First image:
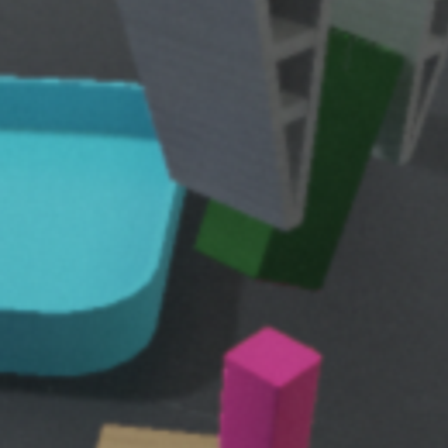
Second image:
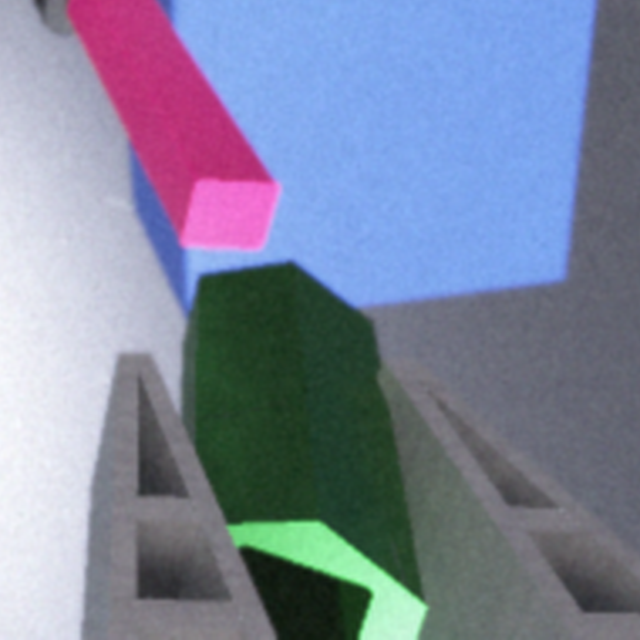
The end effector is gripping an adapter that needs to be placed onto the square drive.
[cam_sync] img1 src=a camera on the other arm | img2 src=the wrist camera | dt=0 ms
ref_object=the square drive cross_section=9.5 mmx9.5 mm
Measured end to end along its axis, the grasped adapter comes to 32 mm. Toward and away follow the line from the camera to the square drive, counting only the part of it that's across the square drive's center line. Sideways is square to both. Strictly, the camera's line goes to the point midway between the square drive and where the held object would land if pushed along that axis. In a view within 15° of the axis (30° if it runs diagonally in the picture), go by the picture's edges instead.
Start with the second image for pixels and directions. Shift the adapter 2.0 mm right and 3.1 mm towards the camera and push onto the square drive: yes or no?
No. Swing the adapter's tail end 17° right and 13° away from the camera, pivoting on its leading end. Then make that move, and guide it straight on.
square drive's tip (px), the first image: [273, 356]
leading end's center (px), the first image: [259, 262]
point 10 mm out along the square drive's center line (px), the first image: [280, 294]
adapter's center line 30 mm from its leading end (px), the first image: [334, 43]
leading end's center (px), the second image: [274, 330]
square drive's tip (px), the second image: [229, 215]
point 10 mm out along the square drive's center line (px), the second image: [267, 280]
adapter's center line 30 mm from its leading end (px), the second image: [292, 588]
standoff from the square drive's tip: 13.3 mm
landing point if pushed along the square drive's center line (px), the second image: [223, 240]
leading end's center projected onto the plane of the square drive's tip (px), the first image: [252, 344]
